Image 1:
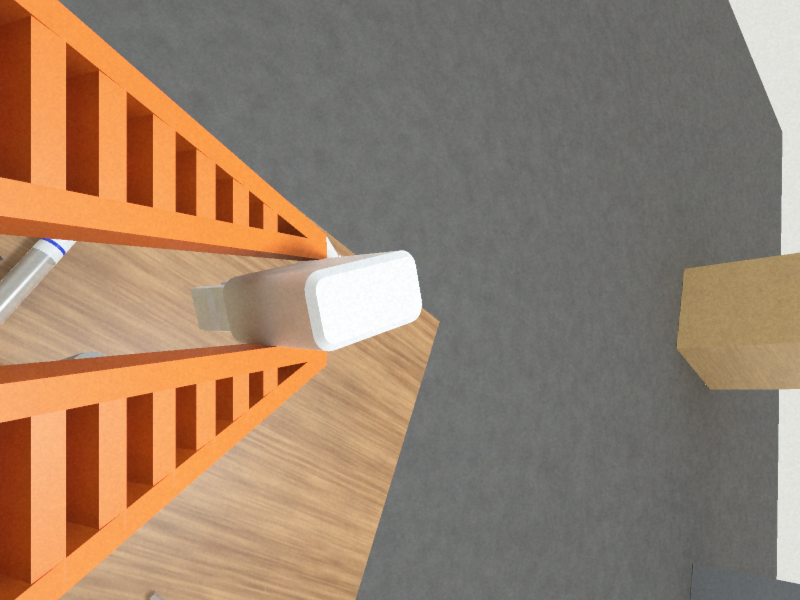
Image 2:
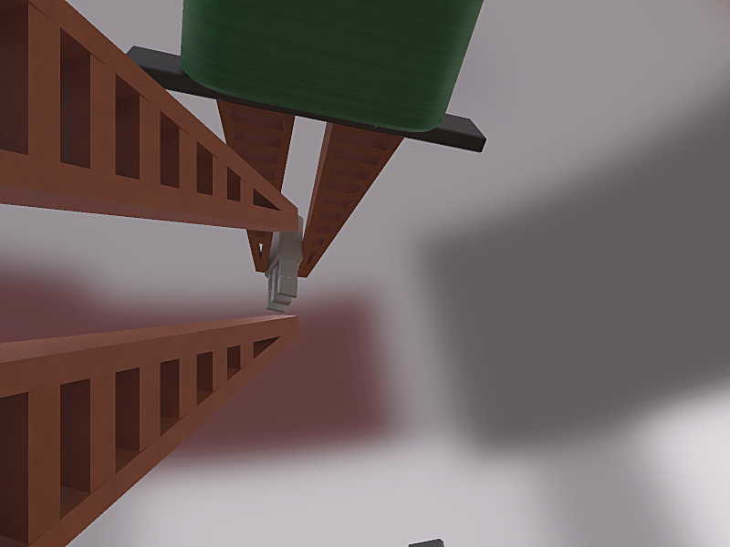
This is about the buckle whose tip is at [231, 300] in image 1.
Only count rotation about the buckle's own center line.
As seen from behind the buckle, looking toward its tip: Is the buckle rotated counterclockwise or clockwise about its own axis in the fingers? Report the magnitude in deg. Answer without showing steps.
Counterclockwise, 13°
